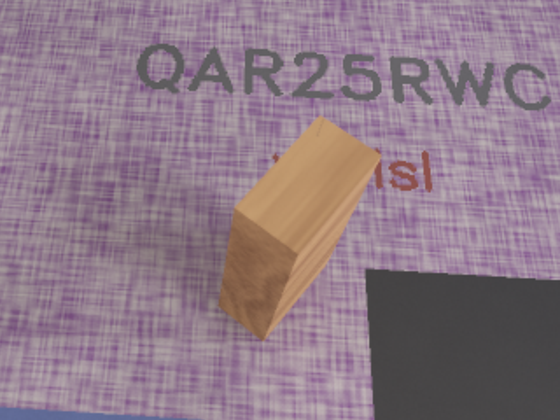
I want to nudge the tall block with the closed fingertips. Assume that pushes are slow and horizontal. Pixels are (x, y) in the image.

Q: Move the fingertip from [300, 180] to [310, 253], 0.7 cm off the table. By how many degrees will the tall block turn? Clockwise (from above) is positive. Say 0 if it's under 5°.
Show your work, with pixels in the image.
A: In the image, it goes mostly down.
The center of mass is at [288, 241]. Projected to the push's height, it's at [275, 276].
The push's line passes right of the center of mass.
Pushing down, right of the center of mass, turns it clockwise.
Answer: 18
